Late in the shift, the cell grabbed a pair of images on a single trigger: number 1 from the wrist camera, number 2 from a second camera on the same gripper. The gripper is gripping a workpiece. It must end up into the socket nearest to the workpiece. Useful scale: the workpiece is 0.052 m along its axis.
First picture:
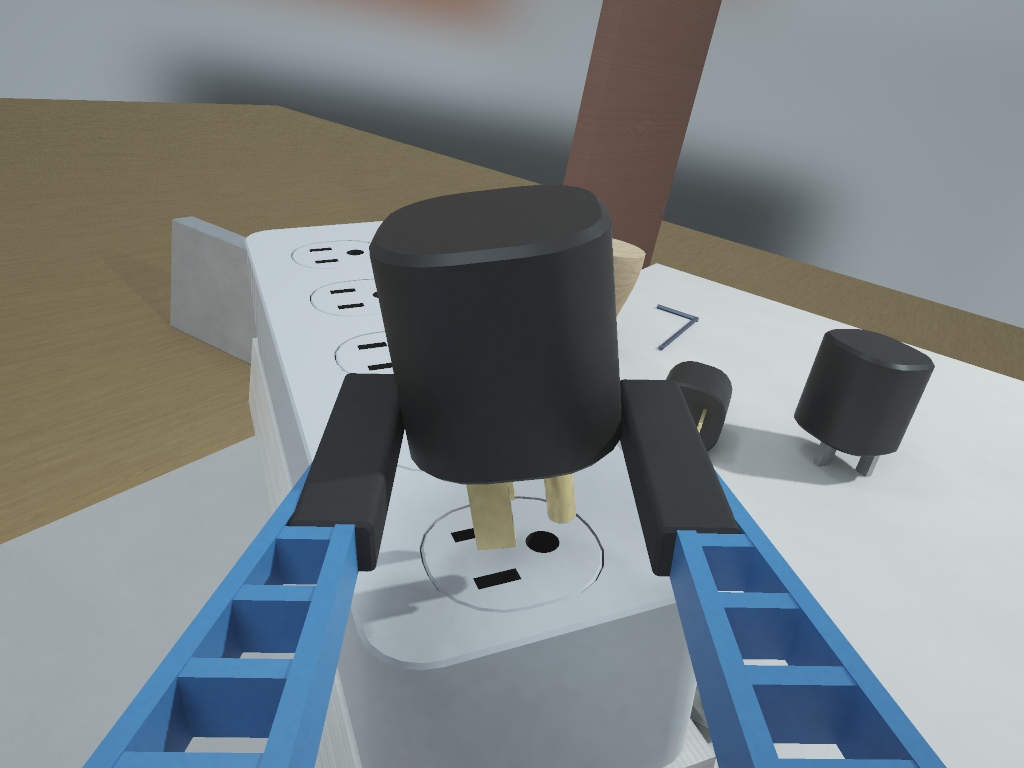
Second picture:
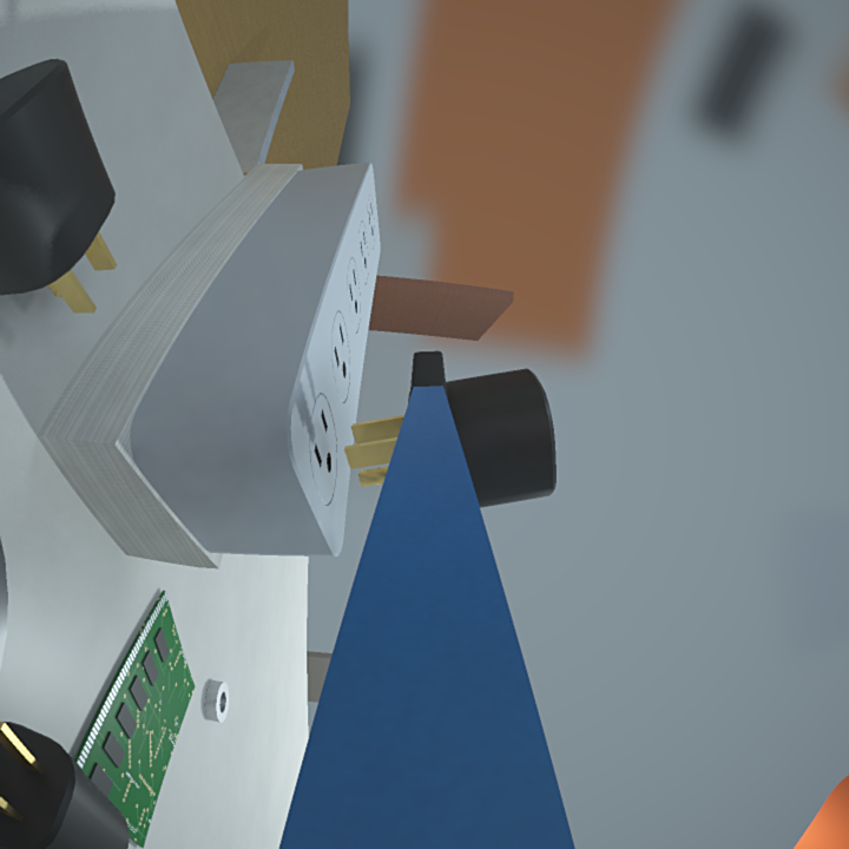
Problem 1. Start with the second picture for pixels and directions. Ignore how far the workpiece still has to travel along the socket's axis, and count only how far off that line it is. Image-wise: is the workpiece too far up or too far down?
Too far down

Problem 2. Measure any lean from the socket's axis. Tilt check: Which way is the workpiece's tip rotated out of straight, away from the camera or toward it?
The tip is rotated 3.8° away from the camera.

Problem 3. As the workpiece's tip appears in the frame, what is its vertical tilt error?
Tip tilted down

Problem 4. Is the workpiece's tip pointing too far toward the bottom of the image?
Yes

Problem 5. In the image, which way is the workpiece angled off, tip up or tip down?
Tip down

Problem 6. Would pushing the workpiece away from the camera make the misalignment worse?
No
